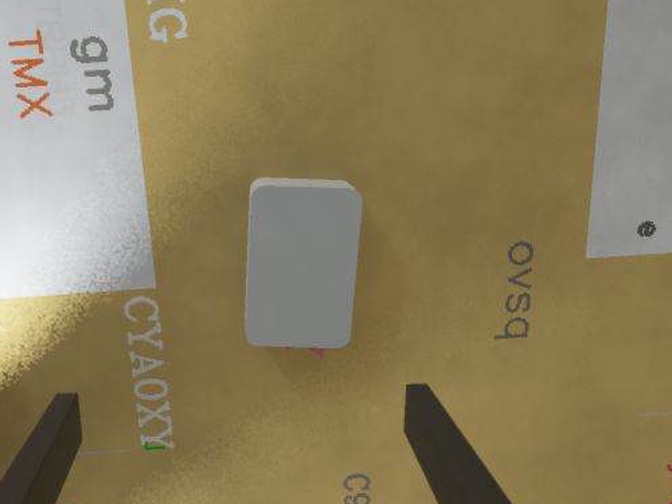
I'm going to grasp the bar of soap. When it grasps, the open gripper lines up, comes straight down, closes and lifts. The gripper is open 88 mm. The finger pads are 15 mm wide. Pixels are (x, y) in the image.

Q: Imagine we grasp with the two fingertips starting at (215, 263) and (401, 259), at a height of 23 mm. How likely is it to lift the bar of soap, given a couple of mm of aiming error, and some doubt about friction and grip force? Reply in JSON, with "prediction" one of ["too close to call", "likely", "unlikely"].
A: {"prediction": "too close to call"}
